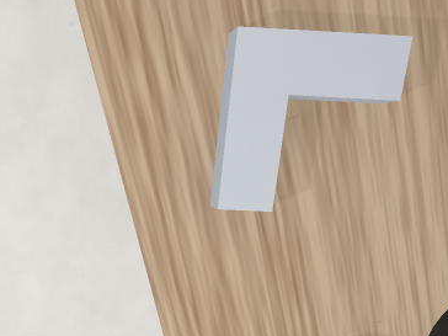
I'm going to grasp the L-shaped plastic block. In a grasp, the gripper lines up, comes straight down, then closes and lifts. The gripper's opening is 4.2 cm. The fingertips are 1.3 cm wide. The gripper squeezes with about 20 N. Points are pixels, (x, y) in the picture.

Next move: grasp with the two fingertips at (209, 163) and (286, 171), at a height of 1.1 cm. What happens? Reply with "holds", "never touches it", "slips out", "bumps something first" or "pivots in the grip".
holds
